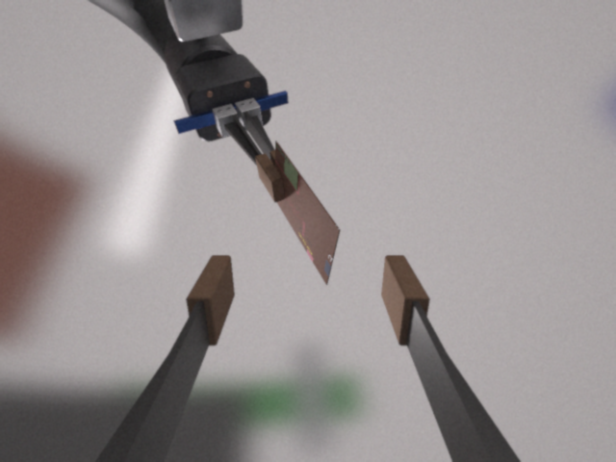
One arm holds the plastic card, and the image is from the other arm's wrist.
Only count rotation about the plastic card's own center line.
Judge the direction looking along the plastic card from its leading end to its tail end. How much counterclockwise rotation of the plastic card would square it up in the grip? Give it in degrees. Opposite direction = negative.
6.1
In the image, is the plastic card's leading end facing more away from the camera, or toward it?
toward
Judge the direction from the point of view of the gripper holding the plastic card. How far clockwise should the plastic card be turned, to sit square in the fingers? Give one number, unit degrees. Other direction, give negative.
6.1
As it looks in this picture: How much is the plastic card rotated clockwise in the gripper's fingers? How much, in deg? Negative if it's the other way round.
6.1
